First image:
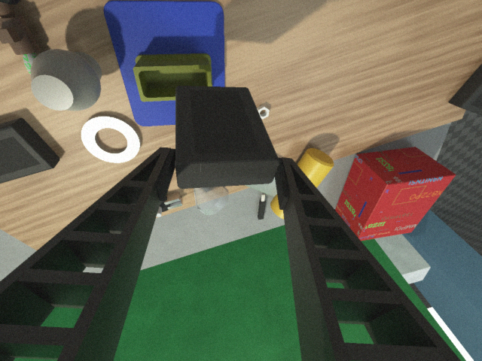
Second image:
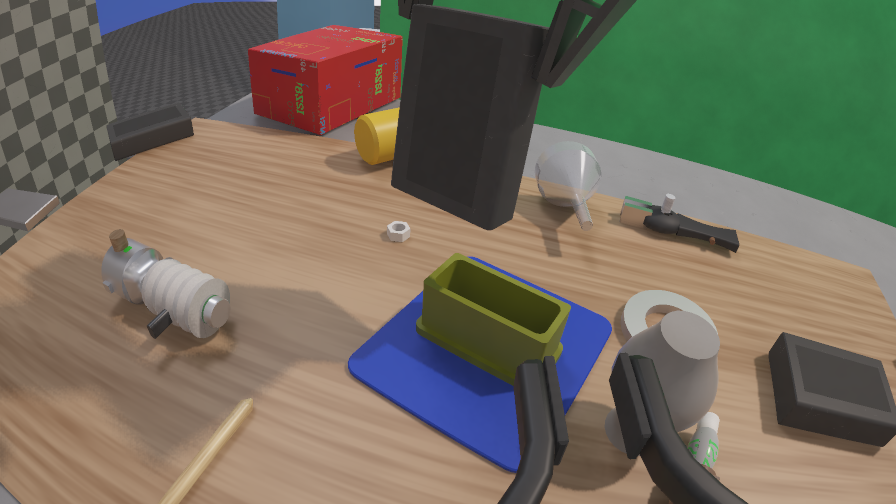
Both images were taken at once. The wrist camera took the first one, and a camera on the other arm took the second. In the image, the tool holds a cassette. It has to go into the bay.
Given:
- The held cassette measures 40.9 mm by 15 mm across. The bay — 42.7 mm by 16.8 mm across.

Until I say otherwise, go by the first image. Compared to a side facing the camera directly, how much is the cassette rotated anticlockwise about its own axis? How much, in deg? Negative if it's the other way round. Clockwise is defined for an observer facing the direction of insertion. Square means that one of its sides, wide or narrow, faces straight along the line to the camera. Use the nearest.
-13
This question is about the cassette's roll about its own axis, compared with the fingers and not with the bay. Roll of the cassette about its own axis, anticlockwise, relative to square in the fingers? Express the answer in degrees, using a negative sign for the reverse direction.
-1
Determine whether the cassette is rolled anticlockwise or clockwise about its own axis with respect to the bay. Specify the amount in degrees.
clockwise, 4°
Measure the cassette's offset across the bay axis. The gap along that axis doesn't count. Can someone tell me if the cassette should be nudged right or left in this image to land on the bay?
It should be nudged left.
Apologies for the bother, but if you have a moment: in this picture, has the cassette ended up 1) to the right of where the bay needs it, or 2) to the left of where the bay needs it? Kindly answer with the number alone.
1
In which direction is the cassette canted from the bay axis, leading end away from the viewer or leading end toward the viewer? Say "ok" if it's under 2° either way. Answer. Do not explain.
toward
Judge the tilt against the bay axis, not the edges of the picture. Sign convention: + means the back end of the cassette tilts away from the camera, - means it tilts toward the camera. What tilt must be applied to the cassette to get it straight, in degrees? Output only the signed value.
-9
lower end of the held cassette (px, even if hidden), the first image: (213, 98)
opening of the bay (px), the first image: (174, 83)
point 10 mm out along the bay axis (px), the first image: (174, 88)
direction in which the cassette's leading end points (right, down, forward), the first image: [-0.16, -0.74, 0.65]
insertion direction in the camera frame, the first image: [-0.16, -0.63, 0.76]
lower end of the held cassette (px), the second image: (449, 201)
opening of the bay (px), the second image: (497, 294)
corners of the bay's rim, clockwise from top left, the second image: (431, 281), (458, 257), (563, 307), (542, 336)
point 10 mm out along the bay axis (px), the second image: (501, 271)
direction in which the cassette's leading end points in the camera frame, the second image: [-0.15, 0.86, 0.50]
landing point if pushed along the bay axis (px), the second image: (444, 266)
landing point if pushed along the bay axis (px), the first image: (209, 83)
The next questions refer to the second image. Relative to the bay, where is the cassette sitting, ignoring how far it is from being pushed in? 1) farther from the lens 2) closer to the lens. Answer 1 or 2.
1
